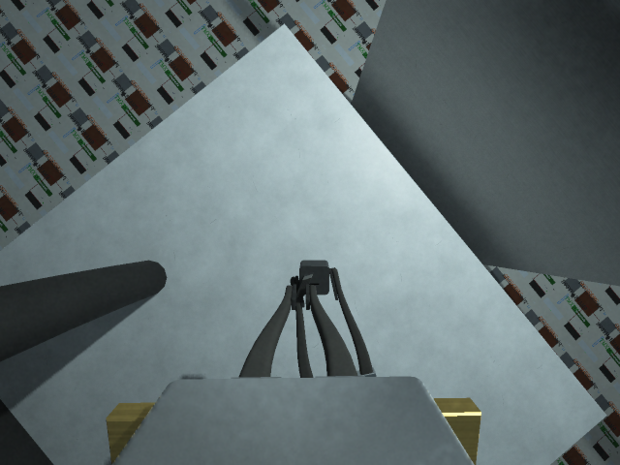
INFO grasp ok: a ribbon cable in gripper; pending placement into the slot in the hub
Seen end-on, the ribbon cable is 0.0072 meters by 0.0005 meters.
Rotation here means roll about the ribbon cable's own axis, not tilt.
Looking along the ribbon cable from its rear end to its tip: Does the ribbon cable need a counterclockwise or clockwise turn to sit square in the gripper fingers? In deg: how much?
clockwise, 23°
